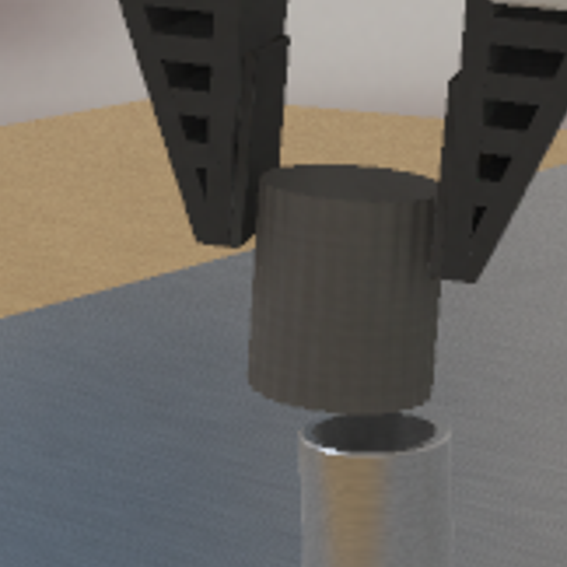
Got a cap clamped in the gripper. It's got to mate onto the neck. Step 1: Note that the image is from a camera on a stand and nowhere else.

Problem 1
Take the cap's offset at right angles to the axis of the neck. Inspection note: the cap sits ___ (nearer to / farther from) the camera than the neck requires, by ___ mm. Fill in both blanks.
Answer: Farther from, 3 mm

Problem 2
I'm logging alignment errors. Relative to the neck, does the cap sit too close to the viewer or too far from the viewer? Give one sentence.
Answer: It sits too far from the viewer.

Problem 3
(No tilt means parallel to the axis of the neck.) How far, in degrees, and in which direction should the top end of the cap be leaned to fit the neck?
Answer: 5° to the left

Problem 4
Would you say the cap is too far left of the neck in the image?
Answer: Yes

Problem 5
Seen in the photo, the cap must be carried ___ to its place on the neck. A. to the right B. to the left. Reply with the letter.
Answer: A

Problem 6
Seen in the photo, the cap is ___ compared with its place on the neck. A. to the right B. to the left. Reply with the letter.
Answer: B
